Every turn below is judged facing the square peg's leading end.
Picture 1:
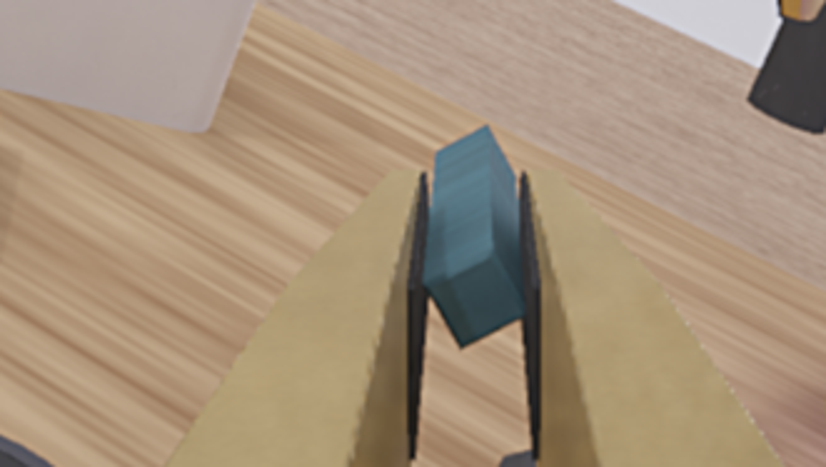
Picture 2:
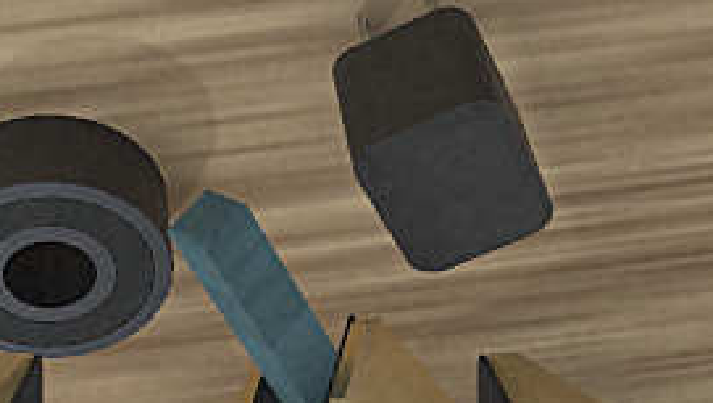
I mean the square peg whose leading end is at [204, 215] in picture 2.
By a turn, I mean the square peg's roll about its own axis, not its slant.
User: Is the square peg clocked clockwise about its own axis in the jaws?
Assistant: Yes
